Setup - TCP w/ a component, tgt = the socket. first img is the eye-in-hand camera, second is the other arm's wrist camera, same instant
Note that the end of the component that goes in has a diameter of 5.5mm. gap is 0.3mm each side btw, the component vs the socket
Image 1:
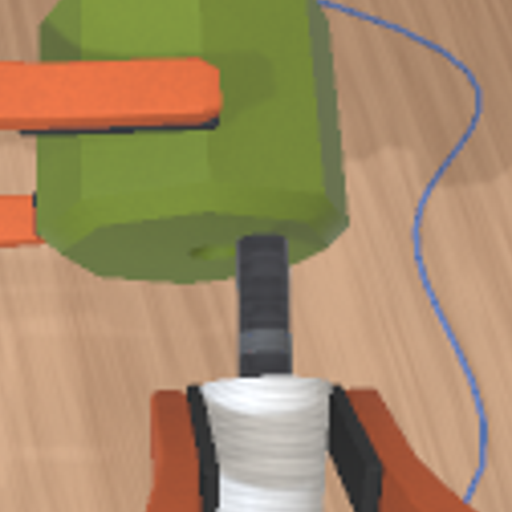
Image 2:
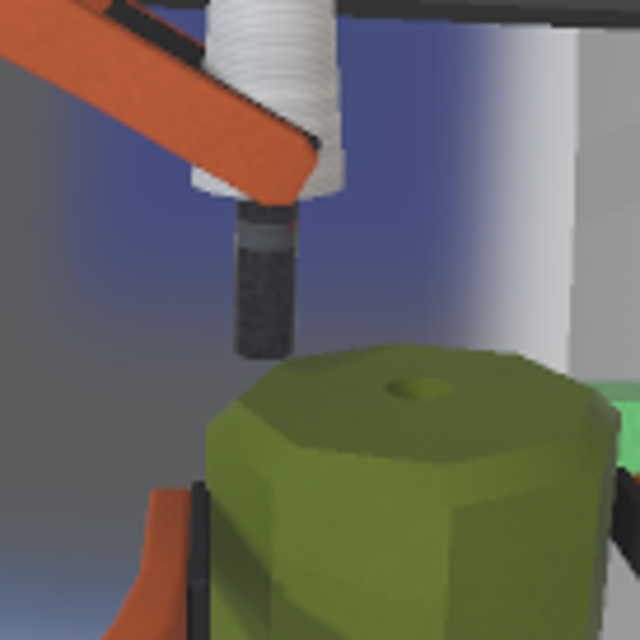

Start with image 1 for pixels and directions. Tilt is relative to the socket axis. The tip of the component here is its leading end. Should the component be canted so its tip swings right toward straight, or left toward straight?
Left

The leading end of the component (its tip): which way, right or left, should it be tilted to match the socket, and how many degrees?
Left, 2°

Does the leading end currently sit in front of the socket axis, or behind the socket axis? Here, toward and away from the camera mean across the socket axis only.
In front

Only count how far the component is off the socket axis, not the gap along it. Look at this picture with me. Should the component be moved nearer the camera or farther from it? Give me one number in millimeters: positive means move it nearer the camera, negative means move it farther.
-13 mm
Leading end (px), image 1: (262, 240)
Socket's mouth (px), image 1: (213, 252)
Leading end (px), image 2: (263, 350)
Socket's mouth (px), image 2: (419, 388)
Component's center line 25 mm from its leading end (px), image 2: (270, 71)
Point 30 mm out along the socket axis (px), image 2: (427, 44)
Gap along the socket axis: 3 mm
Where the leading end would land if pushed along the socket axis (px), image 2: (263, 377)
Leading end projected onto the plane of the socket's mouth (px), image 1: (260, 217)

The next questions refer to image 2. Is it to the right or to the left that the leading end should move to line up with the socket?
Right
